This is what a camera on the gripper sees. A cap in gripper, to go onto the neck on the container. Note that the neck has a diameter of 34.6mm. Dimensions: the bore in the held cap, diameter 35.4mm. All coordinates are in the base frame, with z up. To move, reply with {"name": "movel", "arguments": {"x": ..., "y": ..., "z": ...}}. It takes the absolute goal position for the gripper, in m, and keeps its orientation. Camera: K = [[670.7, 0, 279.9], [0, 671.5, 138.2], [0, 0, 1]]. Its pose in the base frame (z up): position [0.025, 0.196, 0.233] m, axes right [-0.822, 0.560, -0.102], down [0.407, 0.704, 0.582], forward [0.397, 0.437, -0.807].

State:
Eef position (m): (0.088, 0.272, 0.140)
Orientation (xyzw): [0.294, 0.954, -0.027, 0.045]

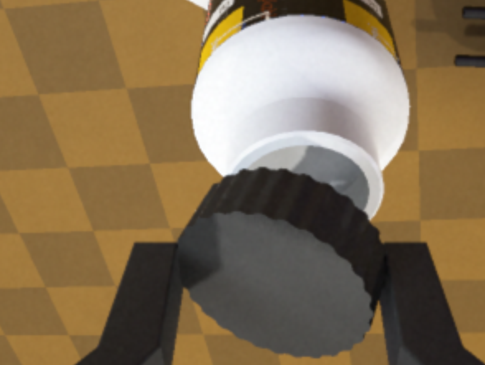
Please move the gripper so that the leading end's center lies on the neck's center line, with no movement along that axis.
{"name": "movel", "arguments": {"x": 0.085, "y": 0.273, "z": 0.140}}
